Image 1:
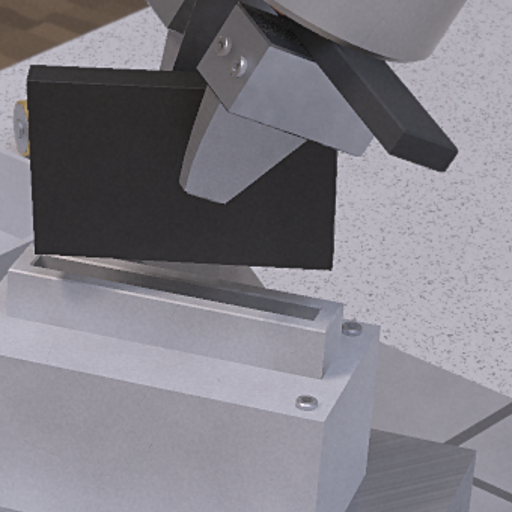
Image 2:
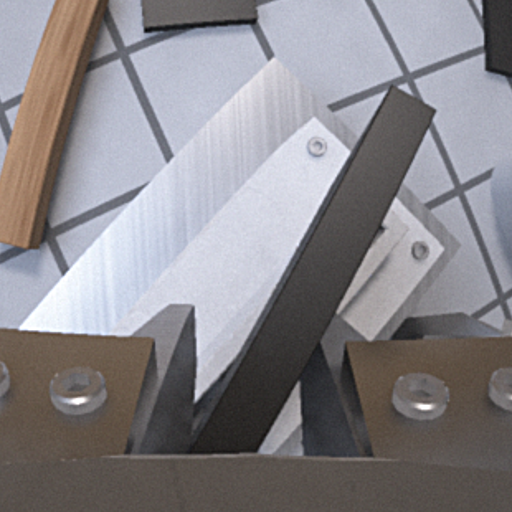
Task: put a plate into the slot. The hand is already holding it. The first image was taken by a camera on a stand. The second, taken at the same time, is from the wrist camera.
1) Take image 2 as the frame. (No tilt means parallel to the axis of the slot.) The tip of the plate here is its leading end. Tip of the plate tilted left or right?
Right
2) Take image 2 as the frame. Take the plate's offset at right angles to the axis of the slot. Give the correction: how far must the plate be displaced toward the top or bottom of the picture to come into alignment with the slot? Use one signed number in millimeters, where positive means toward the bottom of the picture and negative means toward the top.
+0.7 mm
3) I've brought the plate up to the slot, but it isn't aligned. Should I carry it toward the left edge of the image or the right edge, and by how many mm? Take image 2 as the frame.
The right edge, 5.1 mm
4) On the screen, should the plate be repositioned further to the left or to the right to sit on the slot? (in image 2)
It should be repositioned further to the right.
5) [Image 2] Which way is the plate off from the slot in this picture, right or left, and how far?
Left, 5.1 mm
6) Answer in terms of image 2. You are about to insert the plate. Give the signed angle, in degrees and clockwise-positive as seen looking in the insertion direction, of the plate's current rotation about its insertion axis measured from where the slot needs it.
-12°
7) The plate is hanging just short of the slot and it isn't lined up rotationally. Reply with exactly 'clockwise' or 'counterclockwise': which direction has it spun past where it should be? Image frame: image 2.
counterclockwise
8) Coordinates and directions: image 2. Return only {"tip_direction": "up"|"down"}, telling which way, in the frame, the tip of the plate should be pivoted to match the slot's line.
{"tip_direction": "up"}
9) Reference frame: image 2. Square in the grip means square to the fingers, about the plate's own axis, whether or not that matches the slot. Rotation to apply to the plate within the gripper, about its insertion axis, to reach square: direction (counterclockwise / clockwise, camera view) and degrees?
counterclockwise, 28°
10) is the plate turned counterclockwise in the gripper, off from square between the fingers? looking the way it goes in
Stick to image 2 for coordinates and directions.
no
